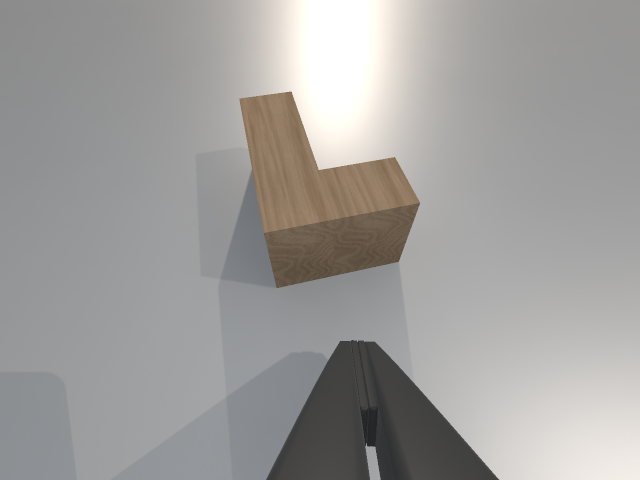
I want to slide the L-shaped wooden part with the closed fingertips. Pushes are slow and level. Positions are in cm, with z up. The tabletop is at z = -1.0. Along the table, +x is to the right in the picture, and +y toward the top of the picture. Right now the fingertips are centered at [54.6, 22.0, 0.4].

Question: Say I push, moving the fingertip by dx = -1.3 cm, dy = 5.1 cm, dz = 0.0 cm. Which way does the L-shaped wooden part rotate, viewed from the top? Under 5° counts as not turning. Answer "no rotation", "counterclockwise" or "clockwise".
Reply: no rotation

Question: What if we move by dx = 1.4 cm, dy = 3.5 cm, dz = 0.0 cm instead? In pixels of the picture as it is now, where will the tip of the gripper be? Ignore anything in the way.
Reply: [389, 254]
